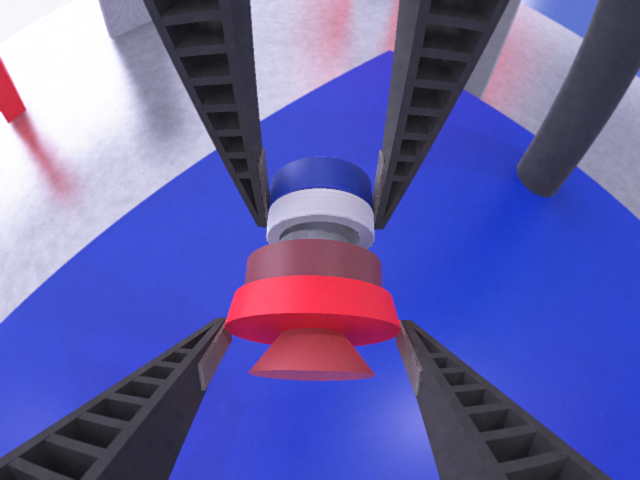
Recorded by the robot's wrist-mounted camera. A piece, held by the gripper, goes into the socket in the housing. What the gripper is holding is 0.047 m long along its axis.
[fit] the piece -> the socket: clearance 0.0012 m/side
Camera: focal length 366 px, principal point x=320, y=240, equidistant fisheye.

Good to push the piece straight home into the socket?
Not yet. Shift the piece 2.1 mm right. Then guide it straight in.
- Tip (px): x=314, y=245
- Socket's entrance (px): x=320, y=241
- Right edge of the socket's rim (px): x=360, y=242
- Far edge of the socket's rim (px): x=319, y=257
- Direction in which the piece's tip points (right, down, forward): [0.01, -0.90, 0.44]
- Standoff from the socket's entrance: 1.6 mm
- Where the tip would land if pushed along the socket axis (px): x=314, y=241
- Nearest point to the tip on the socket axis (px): x=320, y=245
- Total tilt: 0°
